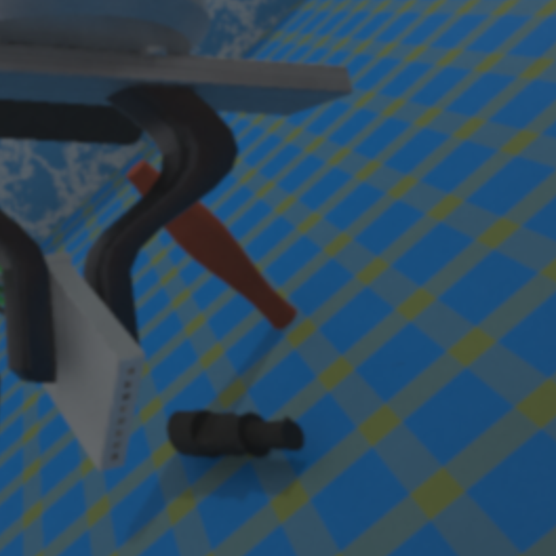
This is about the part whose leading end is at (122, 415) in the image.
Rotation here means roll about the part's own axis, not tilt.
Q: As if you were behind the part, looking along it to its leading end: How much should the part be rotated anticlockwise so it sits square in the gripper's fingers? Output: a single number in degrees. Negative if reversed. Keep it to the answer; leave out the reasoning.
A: 5
